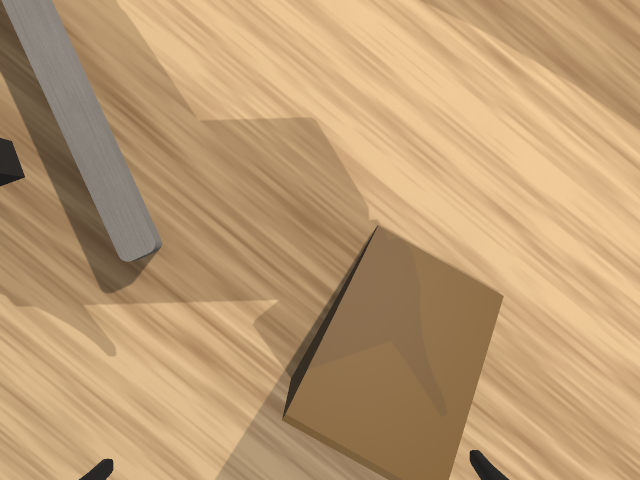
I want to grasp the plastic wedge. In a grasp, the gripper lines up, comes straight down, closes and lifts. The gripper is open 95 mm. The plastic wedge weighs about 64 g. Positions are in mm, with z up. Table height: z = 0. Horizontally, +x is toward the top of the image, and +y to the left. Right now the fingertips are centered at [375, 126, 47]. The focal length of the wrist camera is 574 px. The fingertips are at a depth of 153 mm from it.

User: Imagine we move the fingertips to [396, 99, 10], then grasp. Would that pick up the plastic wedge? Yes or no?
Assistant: Yes
